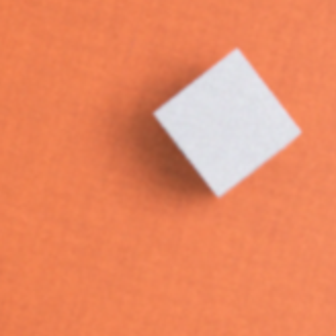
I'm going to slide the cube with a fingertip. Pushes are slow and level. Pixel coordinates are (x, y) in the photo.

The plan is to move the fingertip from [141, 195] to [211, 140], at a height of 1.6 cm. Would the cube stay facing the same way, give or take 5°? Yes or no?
Yes
